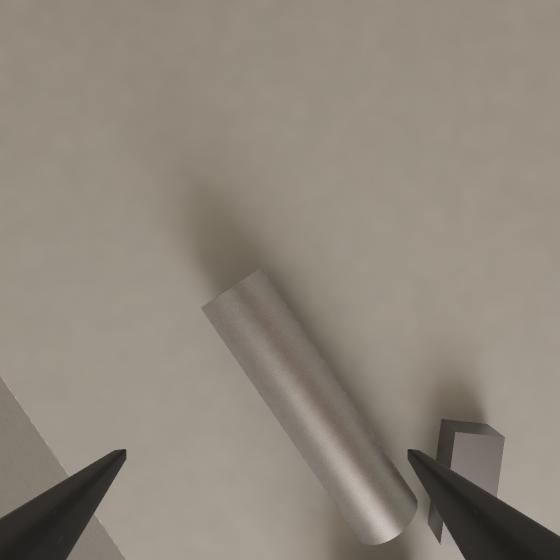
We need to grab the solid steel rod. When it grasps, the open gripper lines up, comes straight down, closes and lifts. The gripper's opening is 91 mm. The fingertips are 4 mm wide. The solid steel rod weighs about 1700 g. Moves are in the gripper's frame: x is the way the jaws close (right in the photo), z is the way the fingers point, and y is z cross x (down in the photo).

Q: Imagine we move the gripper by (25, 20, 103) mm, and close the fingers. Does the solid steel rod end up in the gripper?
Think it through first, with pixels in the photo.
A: Open fingertips: (230, 412) and (397, 412)
Their height above the table: 37 mm
Way in: clear.
The fingers overlap it by 5 mm from their tips.
They meet a corner or a slope.
That's too steep for friction to hold.
Answer: No.

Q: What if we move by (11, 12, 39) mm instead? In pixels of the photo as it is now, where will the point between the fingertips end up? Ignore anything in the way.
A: (293, 442)

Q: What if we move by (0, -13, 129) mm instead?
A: (268, 342)

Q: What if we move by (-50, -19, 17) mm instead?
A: (127, 383)
